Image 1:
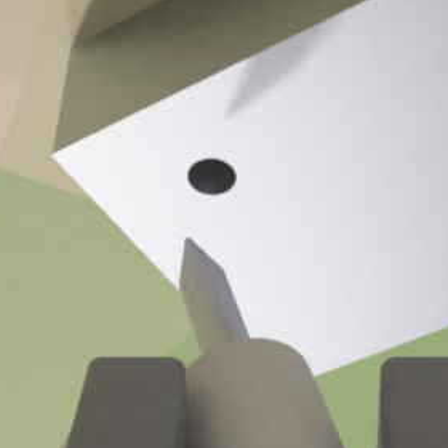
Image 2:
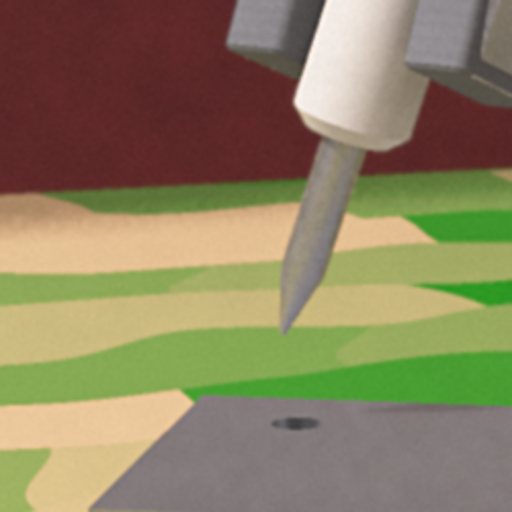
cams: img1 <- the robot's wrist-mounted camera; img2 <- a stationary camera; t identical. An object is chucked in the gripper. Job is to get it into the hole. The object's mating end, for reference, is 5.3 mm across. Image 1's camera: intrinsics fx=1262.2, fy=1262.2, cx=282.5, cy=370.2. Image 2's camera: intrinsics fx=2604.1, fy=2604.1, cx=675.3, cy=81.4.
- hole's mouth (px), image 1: x=211, y=177
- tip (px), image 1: x=187, y=239
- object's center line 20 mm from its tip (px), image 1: x=227, y=350
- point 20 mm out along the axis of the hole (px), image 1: x=205, y=301
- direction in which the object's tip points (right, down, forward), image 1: [-0.26, -0.64, 0.73]
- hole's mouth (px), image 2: x=297, y=423
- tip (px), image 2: x=282, y=333
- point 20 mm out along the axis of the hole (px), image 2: x=298, y=256
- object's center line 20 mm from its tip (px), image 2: x=334, y=174
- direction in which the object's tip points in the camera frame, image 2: [-0.32, 0.94, 0.12]
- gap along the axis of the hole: 10.5 mm
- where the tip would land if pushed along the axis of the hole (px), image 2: x=281, y=420
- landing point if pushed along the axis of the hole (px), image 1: x=192, y=177

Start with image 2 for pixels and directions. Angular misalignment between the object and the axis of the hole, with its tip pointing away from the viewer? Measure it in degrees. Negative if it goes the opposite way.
3

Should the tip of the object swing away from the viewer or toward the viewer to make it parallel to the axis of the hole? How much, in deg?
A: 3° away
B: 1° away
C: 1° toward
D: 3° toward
D

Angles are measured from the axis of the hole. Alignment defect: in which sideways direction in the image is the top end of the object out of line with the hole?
Right

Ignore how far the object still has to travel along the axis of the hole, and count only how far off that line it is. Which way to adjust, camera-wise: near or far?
Near.
